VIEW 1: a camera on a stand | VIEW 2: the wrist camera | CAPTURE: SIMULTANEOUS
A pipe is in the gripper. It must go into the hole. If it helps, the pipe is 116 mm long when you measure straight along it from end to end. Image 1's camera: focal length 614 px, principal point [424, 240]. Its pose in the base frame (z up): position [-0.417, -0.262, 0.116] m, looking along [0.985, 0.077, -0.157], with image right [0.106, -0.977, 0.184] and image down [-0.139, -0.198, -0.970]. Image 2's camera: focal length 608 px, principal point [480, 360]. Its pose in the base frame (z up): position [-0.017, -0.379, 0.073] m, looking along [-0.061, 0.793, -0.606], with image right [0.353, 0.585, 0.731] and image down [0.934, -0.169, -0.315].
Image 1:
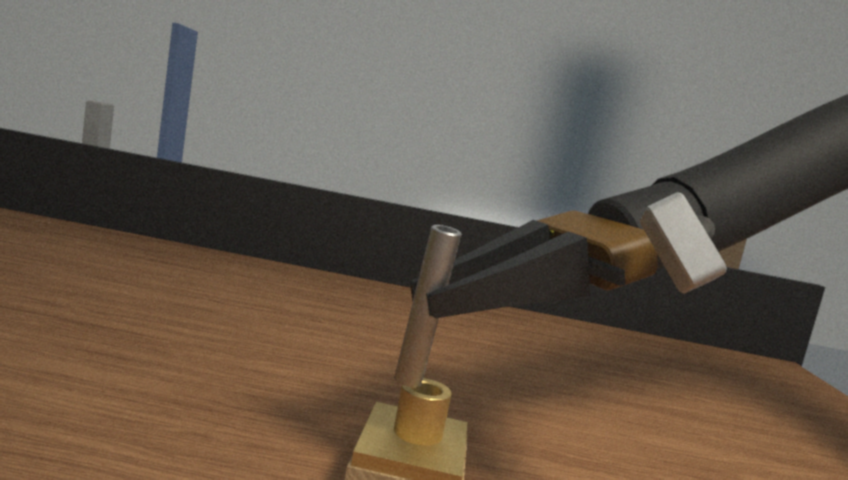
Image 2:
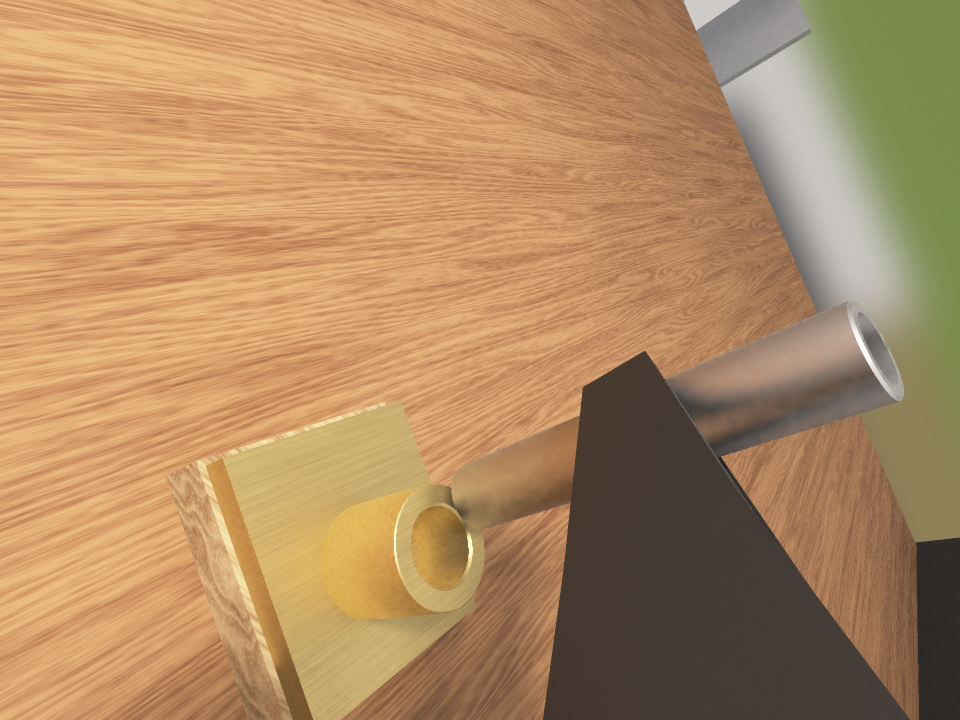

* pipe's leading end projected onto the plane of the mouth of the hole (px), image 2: [461, 499]
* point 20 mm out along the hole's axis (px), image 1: [431, 363]
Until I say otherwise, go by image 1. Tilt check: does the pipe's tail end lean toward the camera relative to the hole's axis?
yes
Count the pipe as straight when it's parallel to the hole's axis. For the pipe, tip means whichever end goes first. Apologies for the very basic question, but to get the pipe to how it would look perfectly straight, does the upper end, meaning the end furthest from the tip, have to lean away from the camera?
Yes
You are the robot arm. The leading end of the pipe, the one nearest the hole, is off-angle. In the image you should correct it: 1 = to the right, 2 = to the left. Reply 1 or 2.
1
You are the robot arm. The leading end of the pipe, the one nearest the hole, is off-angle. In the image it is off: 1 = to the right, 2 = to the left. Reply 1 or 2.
2
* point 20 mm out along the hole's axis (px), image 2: [492, 536]
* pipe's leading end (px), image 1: [408, 379]
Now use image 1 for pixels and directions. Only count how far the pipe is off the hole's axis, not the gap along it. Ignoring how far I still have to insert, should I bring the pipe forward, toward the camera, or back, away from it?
I should bring it back.
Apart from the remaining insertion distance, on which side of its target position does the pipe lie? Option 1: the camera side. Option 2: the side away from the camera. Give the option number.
1
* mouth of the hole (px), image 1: [426, 388]
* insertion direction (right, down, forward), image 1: [-0.18, 0.97, 0.16]
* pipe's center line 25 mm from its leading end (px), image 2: [534, 474]
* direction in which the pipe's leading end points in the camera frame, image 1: [-0.23, 0.94, 0.25]
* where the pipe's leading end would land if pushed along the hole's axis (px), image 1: [406, 388]
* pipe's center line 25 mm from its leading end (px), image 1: [415, 349]
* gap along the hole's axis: 7 mm
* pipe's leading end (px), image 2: [477, 495]
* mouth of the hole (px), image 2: [443, 545]
